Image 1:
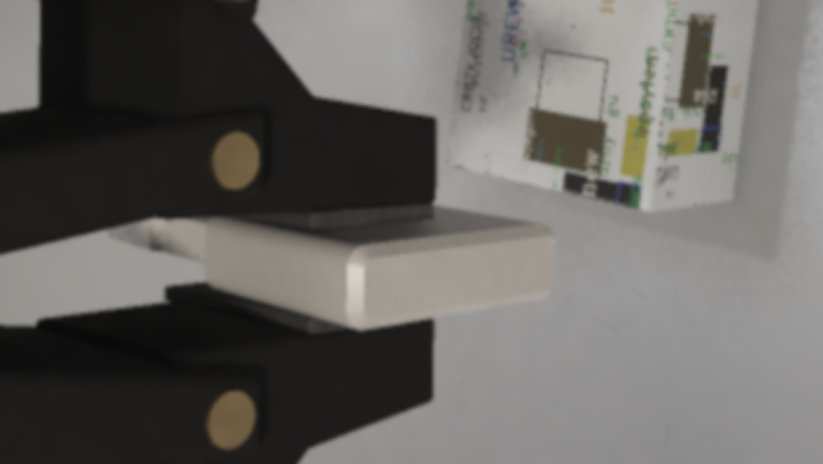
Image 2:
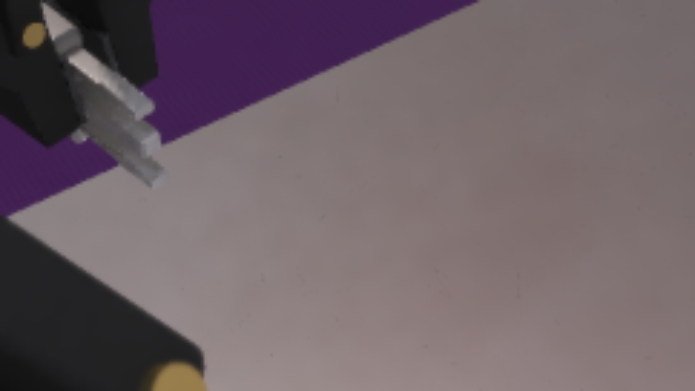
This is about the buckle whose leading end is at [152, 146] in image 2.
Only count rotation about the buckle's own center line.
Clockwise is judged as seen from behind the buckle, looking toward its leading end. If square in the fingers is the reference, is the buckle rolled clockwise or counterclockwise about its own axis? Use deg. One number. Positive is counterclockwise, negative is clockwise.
2
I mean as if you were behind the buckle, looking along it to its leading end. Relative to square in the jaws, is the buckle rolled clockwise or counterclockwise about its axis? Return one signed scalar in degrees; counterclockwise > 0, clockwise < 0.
2
